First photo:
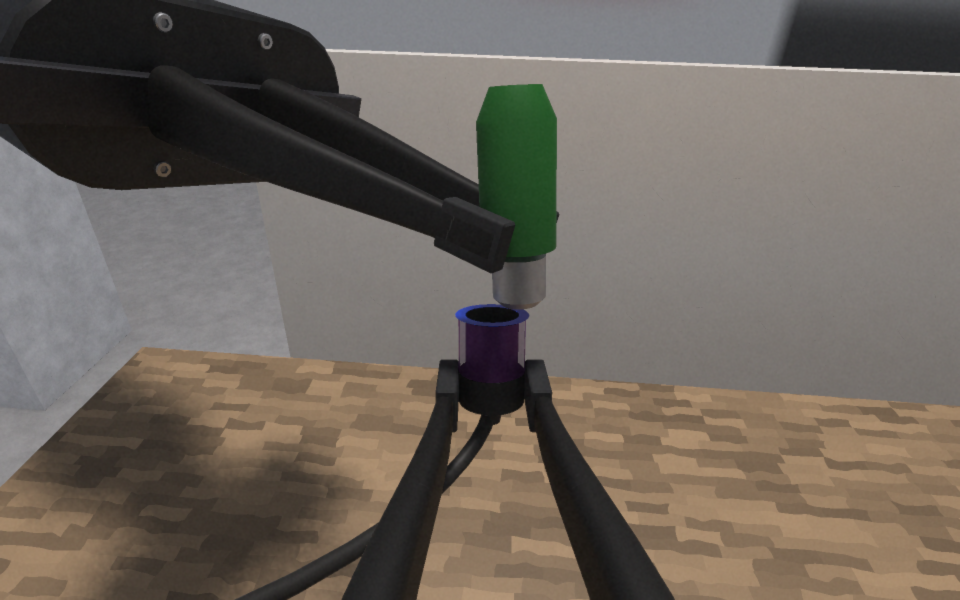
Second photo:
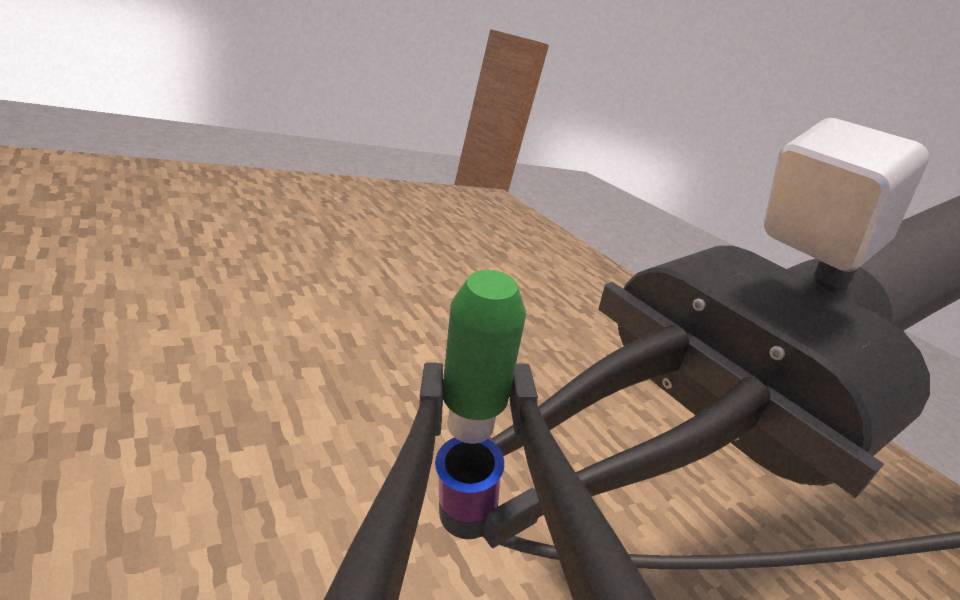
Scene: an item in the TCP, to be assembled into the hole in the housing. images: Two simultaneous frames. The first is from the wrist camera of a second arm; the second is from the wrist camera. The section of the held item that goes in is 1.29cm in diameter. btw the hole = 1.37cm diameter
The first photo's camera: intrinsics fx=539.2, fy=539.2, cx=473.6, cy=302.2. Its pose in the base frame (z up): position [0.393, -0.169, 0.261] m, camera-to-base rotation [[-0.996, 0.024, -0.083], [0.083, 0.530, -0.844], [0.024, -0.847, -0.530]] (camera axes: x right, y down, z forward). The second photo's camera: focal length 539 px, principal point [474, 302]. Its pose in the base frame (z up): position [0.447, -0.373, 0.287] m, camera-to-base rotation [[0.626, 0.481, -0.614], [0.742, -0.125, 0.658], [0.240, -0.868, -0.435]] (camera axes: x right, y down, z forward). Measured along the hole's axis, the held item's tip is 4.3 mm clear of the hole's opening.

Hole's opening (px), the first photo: [492, 314]
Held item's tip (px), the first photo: [519, 303]
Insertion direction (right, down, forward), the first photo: [0.00, 0.96, 0.28]
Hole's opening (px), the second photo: [469, 462]
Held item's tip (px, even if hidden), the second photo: [470, 429]
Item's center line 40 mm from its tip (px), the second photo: [487, 317]
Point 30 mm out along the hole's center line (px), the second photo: [472, 383]
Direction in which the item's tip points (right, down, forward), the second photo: [-0.10, 0.79, 0.60]
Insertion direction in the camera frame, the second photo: [-0.02, 0.80, 0.60]
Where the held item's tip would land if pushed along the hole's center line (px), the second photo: [469, 439]
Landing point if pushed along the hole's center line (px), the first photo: [519, 319]
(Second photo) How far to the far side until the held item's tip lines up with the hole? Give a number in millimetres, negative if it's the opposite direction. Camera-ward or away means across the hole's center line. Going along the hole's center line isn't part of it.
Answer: -8
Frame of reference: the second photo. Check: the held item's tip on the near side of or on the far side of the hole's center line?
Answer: Far side
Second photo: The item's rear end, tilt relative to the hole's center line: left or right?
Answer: Right
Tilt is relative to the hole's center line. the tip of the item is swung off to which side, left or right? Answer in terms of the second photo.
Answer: left
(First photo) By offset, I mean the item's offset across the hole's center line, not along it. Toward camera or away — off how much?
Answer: 4 mm toward the camera.
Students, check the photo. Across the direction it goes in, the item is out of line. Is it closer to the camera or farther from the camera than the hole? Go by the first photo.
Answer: Closer
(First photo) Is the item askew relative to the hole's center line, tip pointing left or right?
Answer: Right
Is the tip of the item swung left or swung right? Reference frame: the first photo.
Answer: It's swung right.
